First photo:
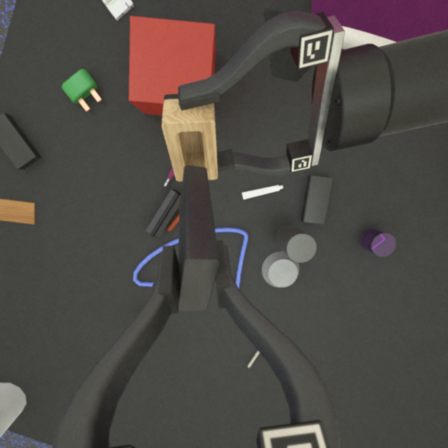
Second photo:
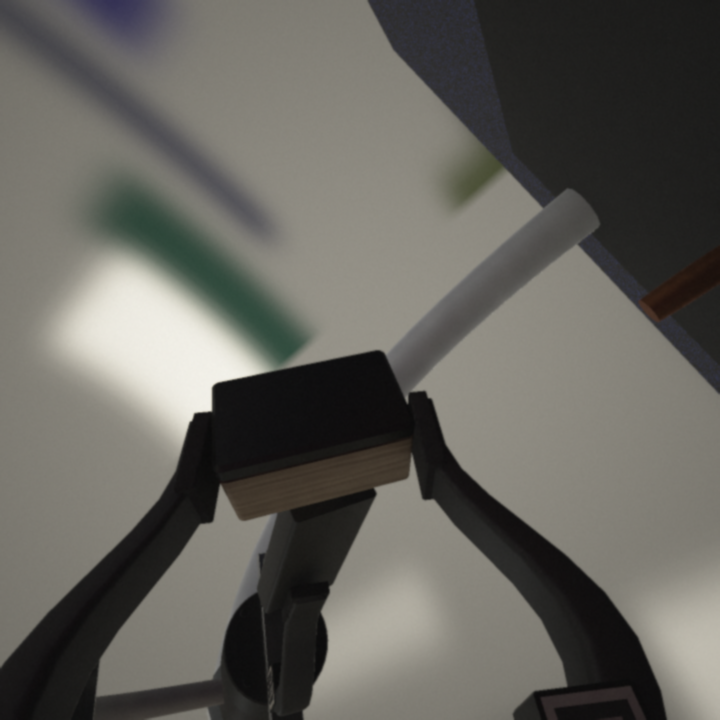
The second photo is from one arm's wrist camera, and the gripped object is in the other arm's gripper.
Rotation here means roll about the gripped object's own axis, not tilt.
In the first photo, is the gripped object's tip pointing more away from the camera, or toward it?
away
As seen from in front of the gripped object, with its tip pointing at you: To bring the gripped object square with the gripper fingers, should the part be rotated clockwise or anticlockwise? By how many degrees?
clockwise, 14 deg
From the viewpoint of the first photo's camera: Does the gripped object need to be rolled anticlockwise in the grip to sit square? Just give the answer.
yes
